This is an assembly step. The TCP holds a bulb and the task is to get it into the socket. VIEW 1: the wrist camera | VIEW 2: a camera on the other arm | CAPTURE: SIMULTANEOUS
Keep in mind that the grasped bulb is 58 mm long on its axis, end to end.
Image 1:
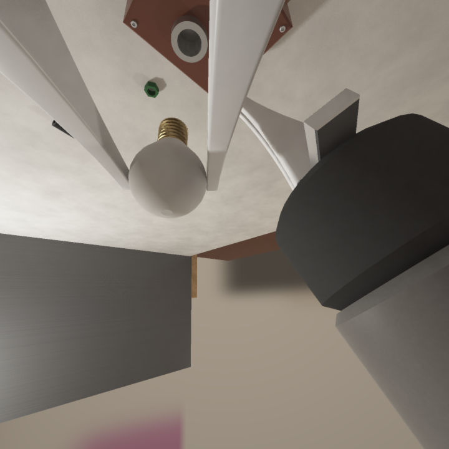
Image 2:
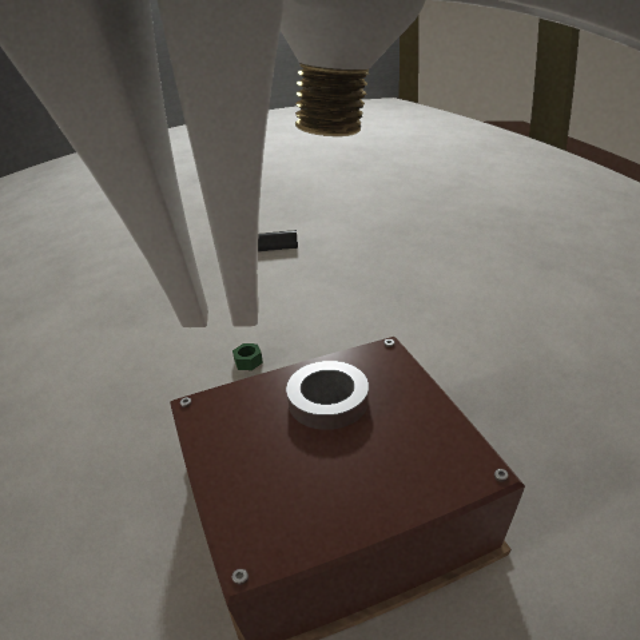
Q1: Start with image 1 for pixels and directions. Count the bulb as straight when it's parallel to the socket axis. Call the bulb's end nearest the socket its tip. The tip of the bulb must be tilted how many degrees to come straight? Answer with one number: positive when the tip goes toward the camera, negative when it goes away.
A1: +9°

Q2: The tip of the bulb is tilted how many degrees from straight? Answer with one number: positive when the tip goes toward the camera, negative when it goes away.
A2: -9°

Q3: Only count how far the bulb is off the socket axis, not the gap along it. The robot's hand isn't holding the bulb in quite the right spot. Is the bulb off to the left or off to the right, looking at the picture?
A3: It's off to the left.

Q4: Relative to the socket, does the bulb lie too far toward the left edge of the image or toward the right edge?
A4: It lies too far toward the left edge.
